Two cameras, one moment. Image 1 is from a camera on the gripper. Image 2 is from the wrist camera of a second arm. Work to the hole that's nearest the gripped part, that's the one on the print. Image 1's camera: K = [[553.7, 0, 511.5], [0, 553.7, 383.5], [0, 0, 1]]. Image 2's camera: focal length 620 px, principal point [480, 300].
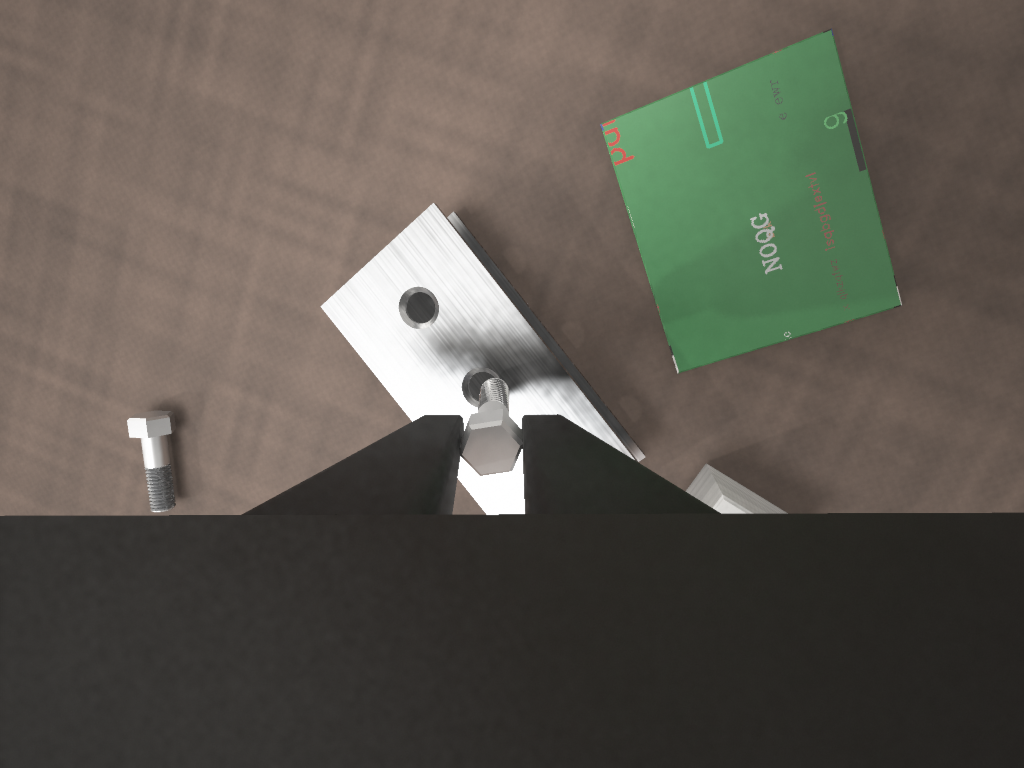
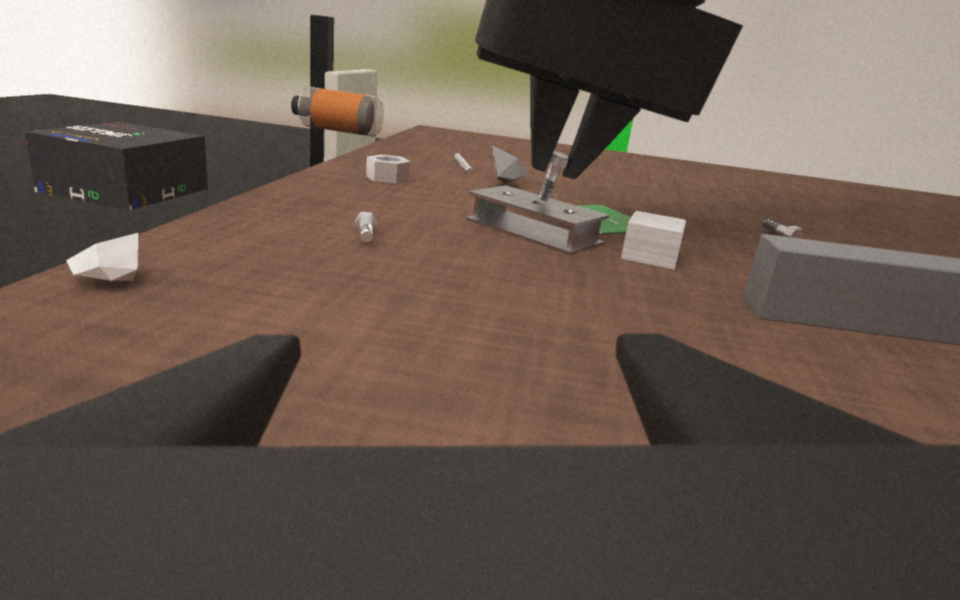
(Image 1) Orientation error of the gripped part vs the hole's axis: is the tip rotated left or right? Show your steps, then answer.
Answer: Tip at [494, 390]
20 mm back along its center line: [492, 434]
If it were straight, that would be at [471, 414]
The difference has a component of 19.8 px right
At about 5.78 px/mm, that's 19.8 / 5.78 = 3.4 mm
Its rear end leans asin(3.4 / 20) = 10° that way, so its tip points left
So: Left
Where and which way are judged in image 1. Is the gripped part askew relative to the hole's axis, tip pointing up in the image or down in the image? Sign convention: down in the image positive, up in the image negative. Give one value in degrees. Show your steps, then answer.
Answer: Tip at [494, 390]
20 mm back along its center line: [492, 434]
If it were straight, that would be at [471, 414]
The difference has a component of 20.1 px down in the image
At about 5.73 px/mm, that's 20.1 / 5.73 = 3.5 mm
Its rear end leans asin(3.5 / 20) = 10° that way, so its tip points up in the image
So: -10
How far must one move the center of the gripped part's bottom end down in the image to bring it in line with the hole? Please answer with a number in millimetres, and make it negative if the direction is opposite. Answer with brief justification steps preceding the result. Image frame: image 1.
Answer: Tip at [494, 390], hole at [482, 388]
Gap along the axis ≈ 1.8 mm
Pushed straight in, it lands at [496, 389]
Its miss has a component of 0.7 px down in the image
Scale that way ≈ 4.74 px/mm
Offset = 0.7 / 4.74 = 0.1 mm
So: -0.1
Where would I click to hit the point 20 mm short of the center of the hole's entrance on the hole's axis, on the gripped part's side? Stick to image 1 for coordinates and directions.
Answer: [456, 409]
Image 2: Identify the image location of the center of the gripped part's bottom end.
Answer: [543, 199]
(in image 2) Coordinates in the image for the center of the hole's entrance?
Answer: [537, 202]
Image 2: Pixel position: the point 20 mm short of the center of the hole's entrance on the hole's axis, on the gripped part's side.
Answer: [542, 165]
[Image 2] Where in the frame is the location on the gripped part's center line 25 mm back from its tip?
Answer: [559, 156]
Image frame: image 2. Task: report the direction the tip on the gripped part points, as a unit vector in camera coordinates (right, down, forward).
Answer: [-0.30, 0.82, 0.50]
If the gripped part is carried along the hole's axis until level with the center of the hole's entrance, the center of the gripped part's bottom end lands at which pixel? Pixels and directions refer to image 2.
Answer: [542, 202]
